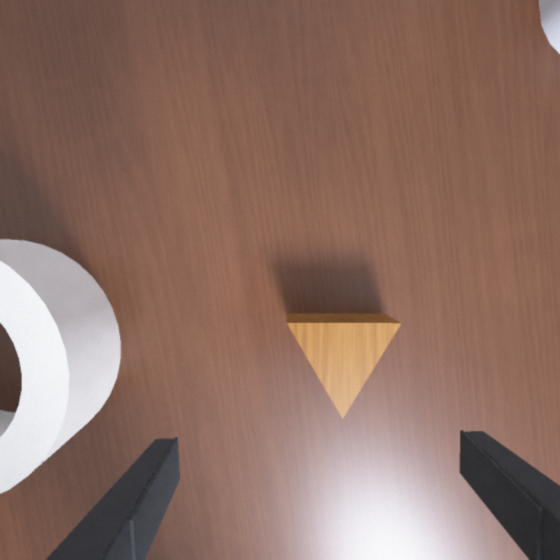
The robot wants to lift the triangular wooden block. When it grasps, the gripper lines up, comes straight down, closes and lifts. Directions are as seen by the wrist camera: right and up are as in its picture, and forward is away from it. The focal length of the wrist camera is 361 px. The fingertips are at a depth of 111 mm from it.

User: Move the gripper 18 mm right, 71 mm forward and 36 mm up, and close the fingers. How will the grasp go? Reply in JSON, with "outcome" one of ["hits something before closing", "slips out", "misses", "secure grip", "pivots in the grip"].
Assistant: {"outcome": "secure grip"}

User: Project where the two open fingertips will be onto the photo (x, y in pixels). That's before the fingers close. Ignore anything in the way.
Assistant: (254, 316) and (425, 312)

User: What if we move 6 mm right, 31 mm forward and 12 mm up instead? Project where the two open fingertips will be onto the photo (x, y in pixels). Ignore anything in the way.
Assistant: (217, 387) and (436, 382)

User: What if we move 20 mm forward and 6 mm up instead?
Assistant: (194, 415) and (432, 409)

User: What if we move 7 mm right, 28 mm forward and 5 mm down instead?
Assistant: (216, 436) and (441, 430)

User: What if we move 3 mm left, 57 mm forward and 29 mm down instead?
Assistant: (207, 461) and (393, 456)

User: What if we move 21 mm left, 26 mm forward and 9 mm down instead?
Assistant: (143, 448) and (370, 442)

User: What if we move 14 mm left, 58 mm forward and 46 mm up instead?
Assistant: (184, 298) and (368, 293)
